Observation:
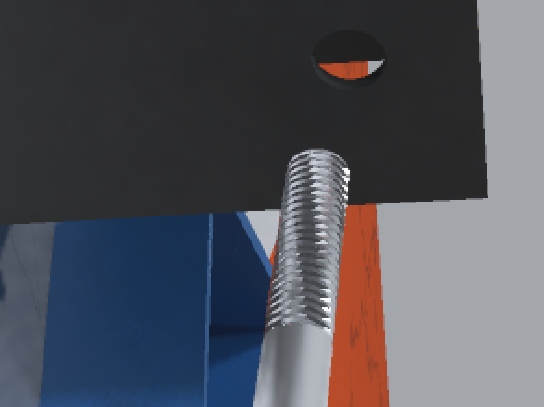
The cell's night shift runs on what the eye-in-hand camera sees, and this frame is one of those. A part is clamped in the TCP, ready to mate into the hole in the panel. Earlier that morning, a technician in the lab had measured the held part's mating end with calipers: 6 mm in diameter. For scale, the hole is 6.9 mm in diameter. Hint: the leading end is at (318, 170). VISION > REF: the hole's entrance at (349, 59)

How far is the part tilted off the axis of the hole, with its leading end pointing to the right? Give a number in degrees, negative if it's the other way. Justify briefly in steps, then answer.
Leading end at (318, 170)
20 mm back along its center line: (298, 340)
If it were straight, that would be at (304, 327)
The difference has a component of 5.2 px to the left
At about 12.11 px/mm, that's 5.2 / 12.11 = 0.4 mm
Its rear end leans asin(0.4 / 20) = 1° that way, so its leading end points to the right
So: 1
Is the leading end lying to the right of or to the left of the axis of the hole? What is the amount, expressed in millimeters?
2.1 mm left
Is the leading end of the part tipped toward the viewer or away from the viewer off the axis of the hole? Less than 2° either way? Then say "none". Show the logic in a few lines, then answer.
Leading end at (318, 170)
20 mm back along its center line: (298, 340)
If it were straight, that would be at (304, 327)
The difference has a component of 14.5 px away from the viewer
At about 8.76 px/mm, that's 14.5 / 8.76 = 1.7 mm
Its rear end leans asin(1.7 / 20) = 5° that way, so its leading end points toward the viewer
So: toward
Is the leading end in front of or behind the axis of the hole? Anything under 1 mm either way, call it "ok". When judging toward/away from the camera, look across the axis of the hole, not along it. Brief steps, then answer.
Leading end at (318, 170), hole at (349, 59)
Gap along the axis ≈ 4.7 mm
Pushed straight in, it lands at (321, 138)
Its miss has a component of 80.0 px away from the viewer
Scale that way ≈ 8.44 px/mm
Offset = 80.0 / 8.44 = 9.5 mm
So: behind
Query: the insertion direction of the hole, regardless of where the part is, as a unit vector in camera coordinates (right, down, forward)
[-0.02, -0.50, 0.86]
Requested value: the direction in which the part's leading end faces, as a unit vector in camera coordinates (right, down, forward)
[0.01, -0.57, 0.82]
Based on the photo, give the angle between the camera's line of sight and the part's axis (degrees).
45
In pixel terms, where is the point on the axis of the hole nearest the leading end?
(346, 90)
